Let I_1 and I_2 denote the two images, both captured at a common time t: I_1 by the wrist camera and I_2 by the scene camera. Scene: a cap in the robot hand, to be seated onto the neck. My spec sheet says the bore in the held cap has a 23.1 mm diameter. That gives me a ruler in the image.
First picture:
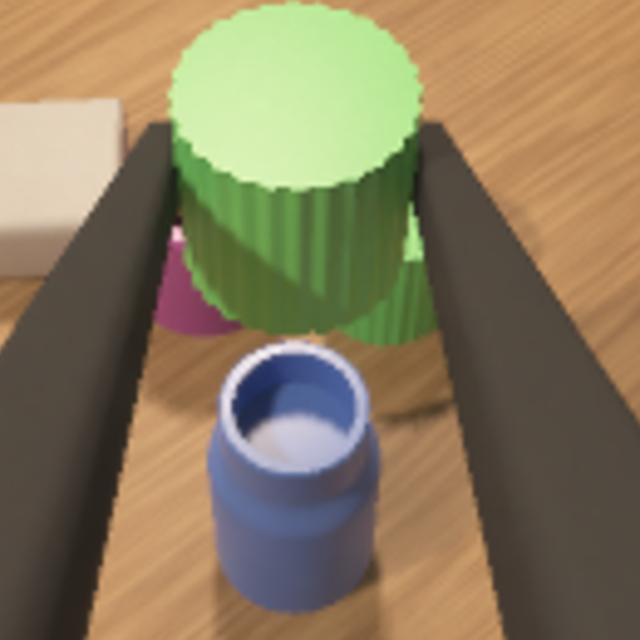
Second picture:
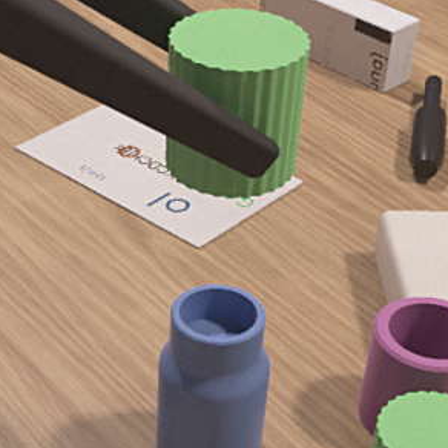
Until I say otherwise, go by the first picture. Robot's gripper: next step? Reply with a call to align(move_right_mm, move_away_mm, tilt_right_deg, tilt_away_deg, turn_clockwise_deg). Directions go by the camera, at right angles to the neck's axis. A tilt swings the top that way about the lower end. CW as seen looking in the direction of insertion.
align(-0.1, -0.1, 0, 0, 0)
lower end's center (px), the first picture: (295, 242)
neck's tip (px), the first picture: (294, 405)
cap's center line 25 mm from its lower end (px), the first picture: (295, 104)
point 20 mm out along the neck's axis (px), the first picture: (294, 330)
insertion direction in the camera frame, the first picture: [0.00, 0.64, 0.77]
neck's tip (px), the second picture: (218, 312)
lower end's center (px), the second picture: (230, 162)
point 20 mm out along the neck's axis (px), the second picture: (223, 240)
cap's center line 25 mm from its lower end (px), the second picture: (238, 49)
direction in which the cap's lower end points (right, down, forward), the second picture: [-0.02, 0.76, 0.65]
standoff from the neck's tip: 40 mm
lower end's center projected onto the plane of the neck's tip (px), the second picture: (218, 312)
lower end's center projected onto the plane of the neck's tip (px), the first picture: (295, 404)
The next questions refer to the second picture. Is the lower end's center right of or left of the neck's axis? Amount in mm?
0 mm
